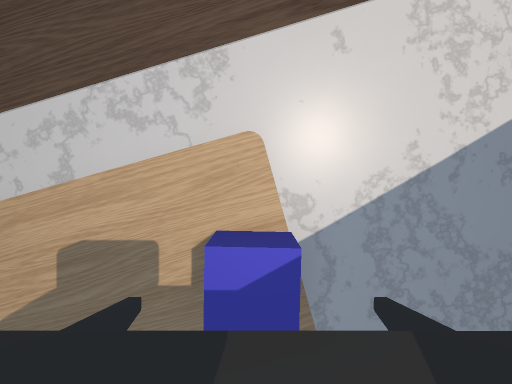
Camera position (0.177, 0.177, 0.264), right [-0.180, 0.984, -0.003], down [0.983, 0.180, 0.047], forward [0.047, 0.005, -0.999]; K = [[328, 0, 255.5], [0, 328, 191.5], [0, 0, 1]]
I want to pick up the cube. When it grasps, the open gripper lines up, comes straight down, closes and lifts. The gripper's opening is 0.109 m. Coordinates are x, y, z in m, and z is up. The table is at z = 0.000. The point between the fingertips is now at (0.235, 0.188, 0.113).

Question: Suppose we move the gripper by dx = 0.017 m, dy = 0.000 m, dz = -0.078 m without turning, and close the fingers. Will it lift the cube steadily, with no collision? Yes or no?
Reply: Yes
